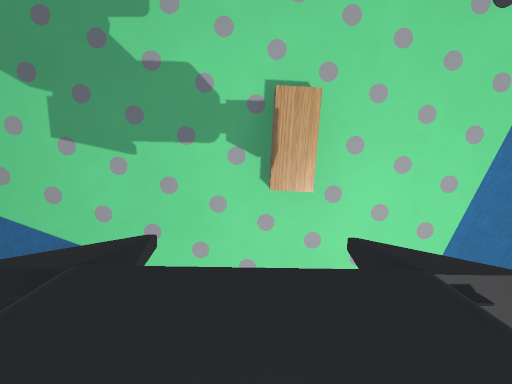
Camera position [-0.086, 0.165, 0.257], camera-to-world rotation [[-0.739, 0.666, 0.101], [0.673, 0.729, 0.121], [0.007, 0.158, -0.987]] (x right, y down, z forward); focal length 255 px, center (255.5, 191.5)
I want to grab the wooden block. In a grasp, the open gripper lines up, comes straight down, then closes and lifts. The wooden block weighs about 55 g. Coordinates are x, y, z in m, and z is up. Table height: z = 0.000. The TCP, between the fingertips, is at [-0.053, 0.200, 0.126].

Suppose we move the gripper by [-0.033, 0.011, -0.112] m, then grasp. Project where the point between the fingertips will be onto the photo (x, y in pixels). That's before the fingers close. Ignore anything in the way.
[286, 187]

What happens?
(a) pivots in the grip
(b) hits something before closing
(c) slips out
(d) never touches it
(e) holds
e
